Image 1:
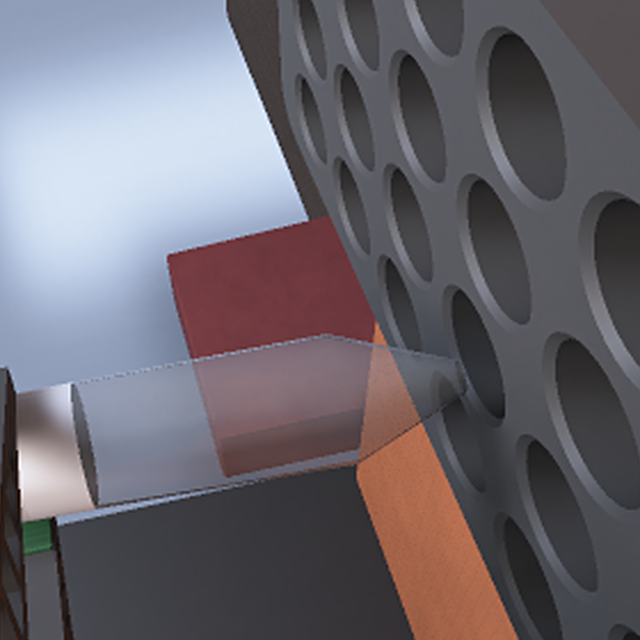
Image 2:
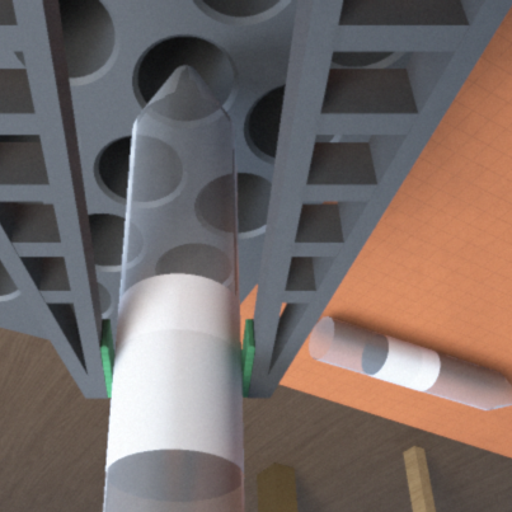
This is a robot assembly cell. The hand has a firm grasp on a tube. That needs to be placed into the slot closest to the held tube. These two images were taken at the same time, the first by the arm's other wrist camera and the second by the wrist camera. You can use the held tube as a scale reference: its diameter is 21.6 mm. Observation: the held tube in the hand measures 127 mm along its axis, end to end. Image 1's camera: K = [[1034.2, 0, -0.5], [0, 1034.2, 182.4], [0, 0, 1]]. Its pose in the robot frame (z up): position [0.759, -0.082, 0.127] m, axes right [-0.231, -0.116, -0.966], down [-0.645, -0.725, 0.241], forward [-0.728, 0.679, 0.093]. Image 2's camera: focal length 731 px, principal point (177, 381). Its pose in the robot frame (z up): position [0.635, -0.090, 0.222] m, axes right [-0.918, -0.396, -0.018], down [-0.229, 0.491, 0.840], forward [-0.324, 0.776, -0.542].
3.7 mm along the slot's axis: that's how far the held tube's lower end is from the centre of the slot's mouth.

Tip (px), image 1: (461, 376)
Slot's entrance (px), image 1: (471, 355)
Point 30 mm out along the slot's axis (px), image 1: (295, 394)
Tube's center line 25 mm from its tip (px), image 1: (308, 404)
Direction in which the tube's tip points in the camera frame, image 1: [0.97, -0.21, -0.14]
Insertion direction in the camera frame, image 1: [0.97, -0.24, -0.09]
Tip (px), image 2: (185, 76)
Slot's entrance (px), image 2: (185, 84)
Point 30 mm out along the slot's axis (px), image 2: (183, 173)
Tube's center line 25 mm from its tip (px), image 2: (183, 156)
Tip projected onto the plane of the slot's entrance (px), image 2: (185, 65)
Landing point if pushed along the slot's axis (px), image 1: (483, 371)
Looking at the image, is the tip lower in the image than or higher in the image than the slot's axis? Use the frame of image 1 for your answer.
Lower
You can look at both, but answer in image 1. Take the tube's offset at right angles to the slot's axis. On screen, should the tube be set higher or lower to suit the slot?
higher
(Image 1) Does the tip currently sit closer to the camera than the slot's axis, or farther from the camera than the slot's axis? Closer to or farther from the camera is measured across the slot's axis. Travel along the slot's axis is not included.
Closer
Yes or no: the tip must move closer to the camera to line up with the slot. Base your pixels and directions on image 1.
No
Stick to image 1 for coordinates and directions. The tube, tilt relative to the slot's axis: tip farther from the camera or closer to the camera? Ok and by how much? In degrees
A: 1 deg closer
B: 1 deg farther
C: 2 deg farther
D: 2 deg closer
D
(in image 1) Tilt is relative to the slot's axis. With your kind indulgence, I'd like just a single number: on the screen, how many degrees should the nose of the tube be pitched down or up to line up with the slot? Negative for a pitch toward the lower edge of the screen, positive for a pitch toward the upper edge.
+2°
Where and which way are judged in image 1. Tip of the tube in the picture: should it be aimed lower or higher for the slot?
higher
